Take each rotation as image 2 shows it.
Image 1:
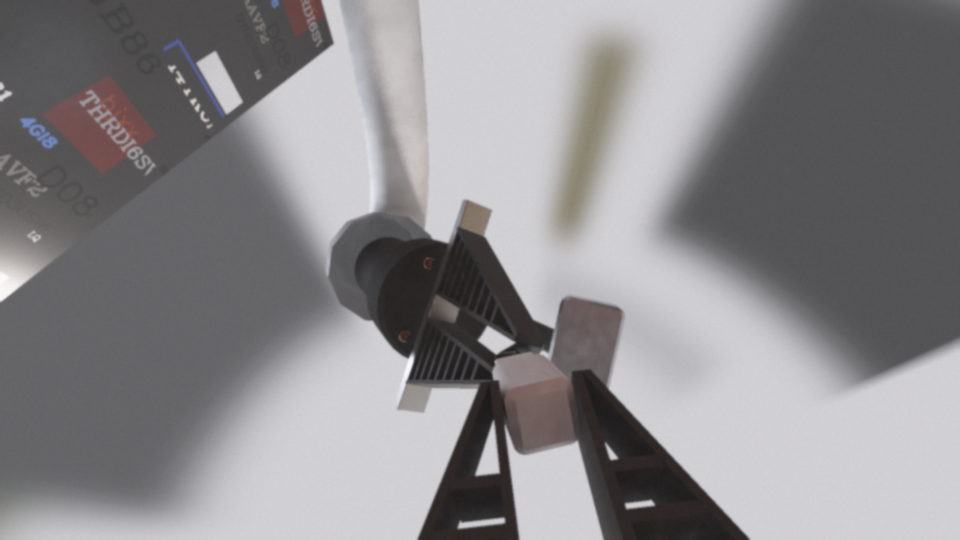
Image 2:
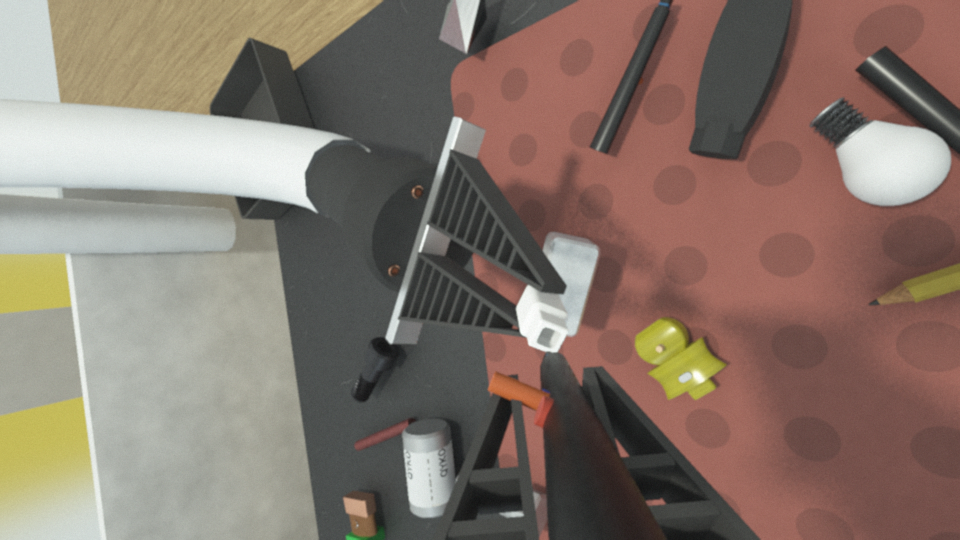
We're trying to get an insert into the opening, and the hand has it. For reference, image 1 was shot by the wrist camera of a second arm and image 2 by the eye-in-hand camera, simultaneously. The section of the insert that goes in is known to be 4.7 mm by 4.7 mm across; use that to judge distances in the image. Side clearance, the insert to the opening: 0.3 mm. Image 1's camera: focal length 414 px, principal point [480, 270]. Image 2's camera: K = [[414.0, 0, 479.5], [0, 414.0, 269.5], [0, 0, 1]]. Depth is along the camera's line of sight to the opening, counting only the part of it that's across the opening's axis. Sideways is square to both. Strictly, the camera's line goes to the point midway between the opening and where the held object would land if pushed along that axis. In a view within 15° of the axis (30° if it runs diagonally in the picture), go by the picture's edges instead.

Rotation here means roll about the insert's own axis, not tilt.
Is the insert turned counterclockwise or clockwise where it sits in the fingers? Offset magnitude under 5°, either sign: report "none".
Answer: clockwise
